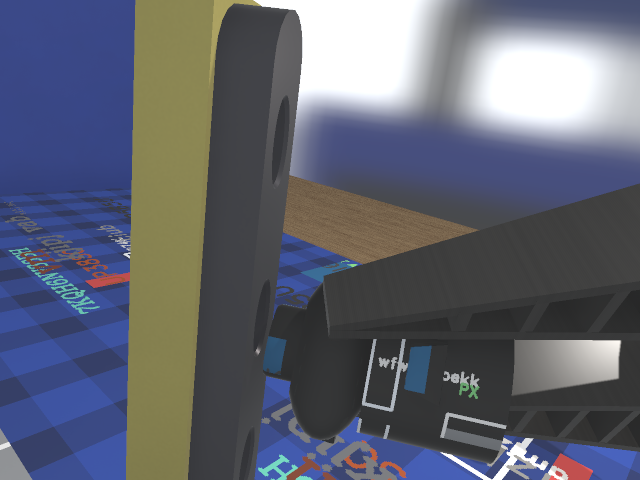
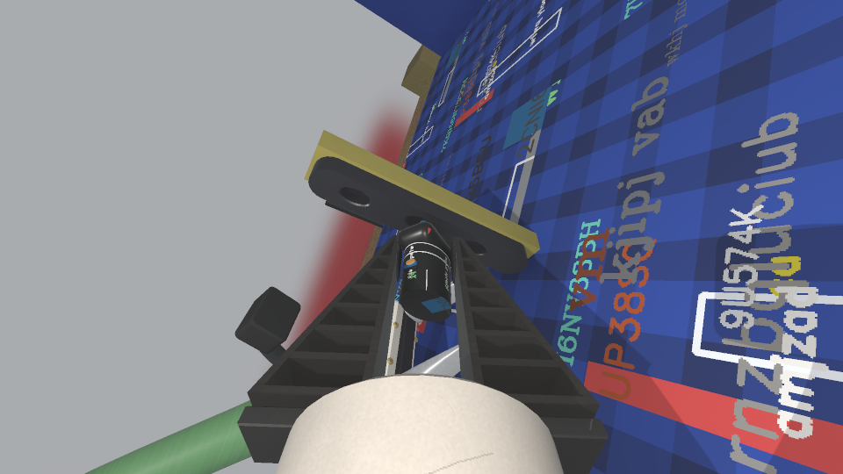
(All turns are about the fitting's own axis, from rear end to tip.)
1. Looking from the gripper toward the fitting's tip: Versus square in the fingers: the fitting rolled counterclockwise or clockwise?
Counterclockwise
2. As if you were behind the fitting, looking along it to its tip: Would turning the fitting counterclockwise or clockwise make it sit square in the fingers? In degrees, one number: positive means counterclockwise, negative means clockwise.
-31
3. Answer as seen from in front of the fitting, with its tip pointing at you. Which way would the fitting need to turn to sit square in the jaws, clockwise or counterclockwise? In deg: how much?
Counterclockwise, 31°
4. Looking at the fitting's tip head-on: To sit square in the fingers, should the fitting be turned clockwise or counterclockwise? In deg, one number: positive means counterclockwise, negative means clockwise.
31
